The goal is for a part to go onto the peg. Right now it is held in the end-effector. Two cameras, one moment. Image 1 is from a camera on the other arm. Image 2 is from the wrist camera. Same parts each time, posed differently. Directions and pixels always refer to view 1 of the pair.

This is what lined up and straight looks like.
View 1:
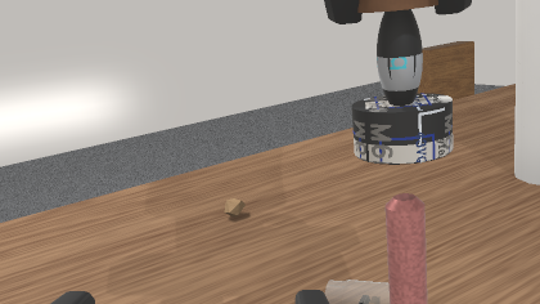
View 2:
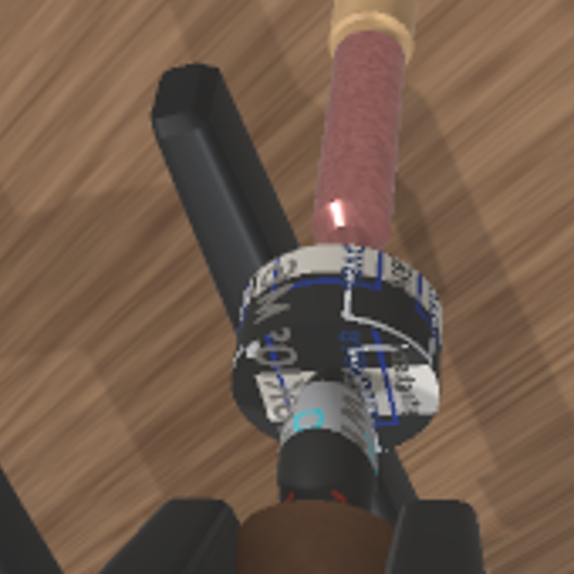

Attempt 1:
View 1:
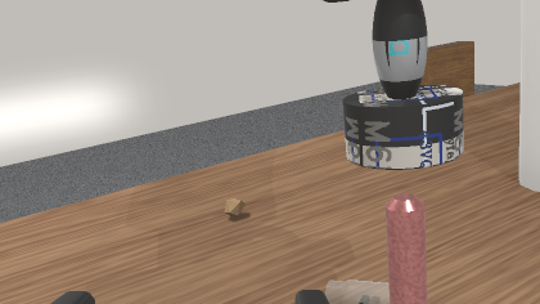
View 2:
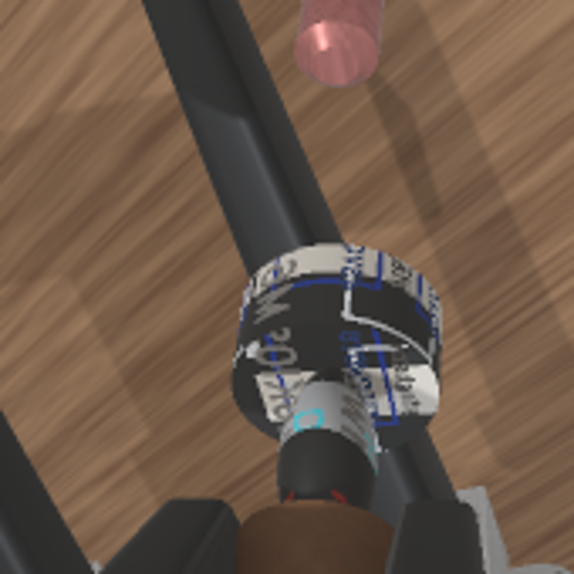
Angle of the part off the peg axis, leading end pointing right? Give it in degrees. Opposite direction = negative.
0
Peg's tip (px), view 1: [404, 196]
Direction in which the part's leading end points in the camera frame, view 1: [0.10, 0.94, 0.32]

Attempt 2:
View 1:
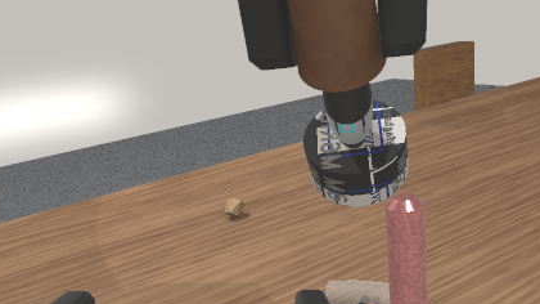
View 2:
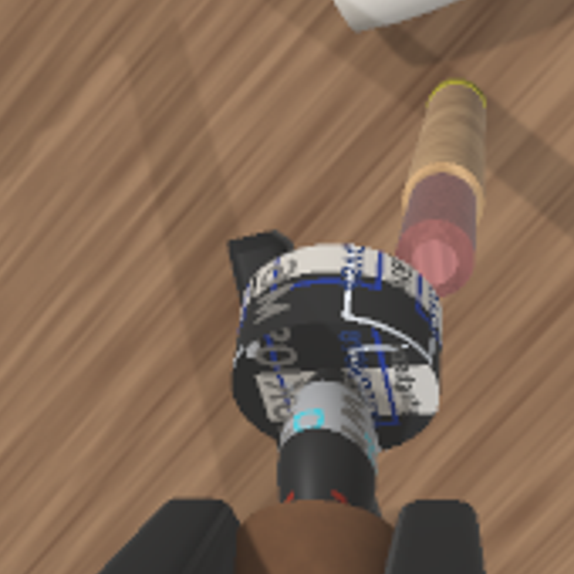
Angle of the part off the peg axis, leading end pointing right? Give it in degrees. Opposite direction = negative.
3
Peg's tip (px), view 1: [404, 196]
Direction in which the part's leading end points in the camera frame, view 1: [0.21, 0.61, 0.76]

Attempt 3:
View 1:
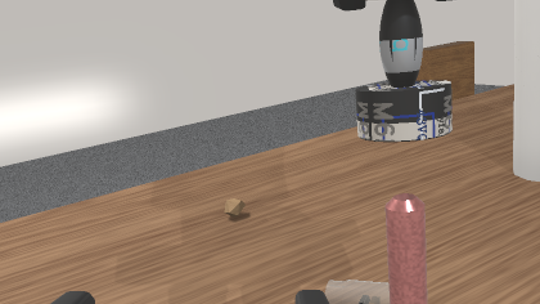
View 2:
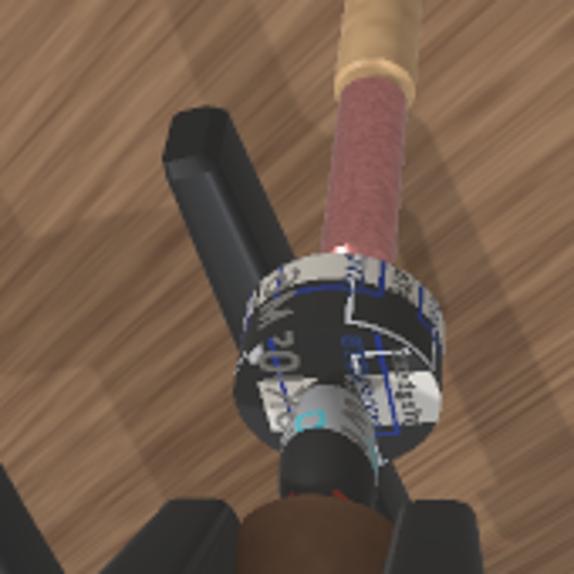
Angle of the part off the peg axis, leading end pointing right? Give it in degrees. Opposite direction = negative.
0
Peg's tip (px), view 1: [404, 196]
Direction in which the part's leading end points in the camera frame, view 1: [0.09, 0.96, 0.26]
